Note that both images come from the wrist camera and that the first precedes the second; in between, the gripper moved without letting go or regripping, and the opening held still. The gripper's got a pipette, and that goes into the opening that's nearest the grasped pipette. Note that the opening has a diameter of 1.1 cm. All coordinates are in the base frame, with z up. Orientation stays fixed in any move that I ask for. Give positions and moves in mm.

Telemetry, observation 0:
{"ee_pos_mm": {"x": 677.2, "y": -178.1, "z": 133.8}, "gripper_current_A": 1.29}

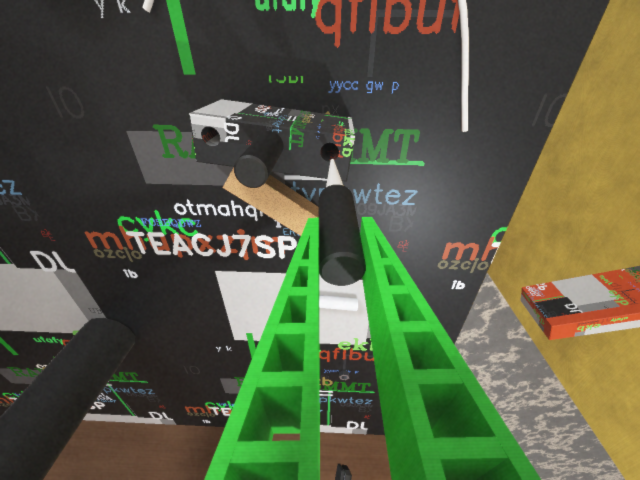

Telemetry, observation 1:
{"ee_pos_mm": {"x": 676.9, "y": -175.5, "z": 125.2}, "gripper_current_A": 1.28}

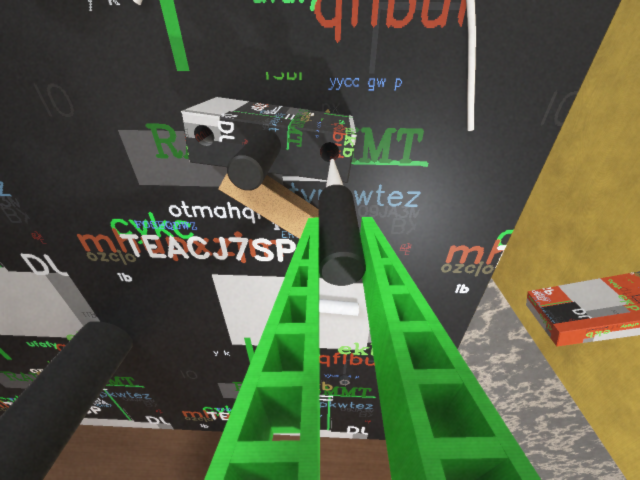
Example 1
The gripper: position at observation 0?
{"x": 677.2, "y": -178.1, "z": 133.8}
